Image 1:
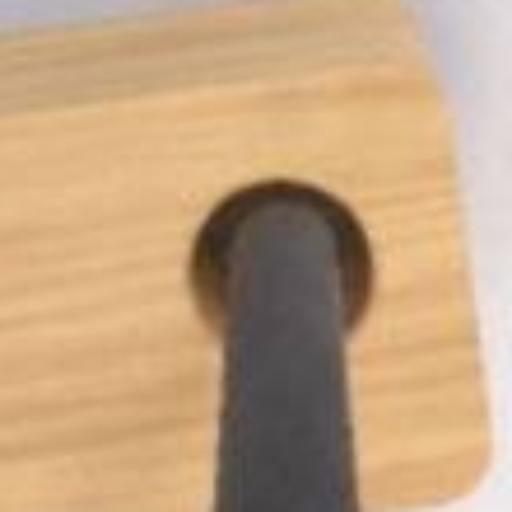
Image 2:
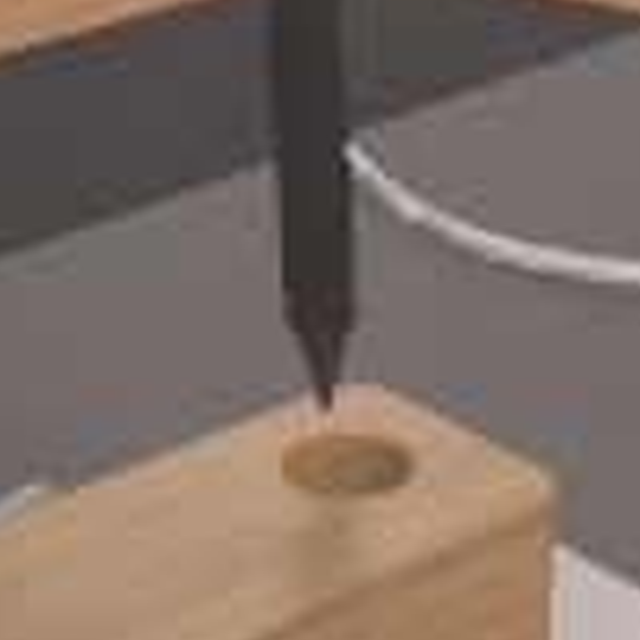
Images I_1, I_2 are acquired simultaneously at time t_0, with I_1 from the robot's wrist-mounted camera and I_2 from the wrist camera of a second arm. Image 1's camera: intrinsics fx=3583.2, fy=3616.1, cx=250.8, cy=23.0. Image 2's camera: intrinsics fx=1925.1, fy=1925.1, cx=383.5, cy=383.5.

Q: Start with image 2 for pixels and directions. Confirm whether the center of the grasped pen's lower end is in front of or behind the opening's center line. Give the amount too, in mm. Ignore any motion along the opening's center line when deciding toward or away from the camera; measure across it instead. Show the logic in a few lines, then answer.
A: Leading end at (326, 411), opening at (346, 462)
Gap along the axis ≈ 4.5 mm
Pushed straight in, it lands at (327, 447)
Its miss has a component of 16.4 px away from the viewer
Scale that way ≈ 4.28 px/mm
Offset = 16.4 / 4.28 = 3.8 mm
Answer: 3.8 mm behind
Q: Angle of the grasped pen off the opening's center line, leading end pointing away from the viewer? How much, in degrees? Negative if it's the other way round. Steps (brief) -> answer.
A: If it were straight, the grasped pen would be seen about 62° from end-on
It's seen about 63° from end-on
Its back end leans 63 - 62 = 1° away from the viewer, so its leading end points toward the viewer
Answer: -1
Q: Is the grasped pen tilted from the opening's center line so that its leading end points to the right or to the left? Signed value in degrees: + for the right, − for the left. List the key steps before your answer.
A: Leading end at (326, 411)
30 mm back along its center line: (312, 159)
If it were straight, that would be at (318, 160)
The difference has a component of 5.4 px to the left
At about 9.46 px/mm, that's 5.4 / 9.46 = 0.6 mm
Its back end leans asin(0.6 / 30) = 1° that way, so its leading end points to the right
Answer: +1
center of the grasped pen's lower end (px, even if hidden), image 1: (283, 229)
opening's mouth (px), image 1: (281, 272)
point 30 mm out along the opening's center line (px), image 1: (286, 359)
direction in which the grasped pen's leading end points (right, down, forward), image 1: [0.01, -0.12, 0.99]
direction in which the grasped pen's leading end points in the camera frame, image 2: [0.04, 0.90, 0.44]
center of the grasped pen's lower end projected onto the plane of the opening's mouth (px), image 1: (283, 218)
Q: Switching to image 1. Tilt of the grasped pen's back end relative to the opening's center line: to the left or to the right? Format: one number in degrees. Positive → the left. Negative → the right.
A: +1
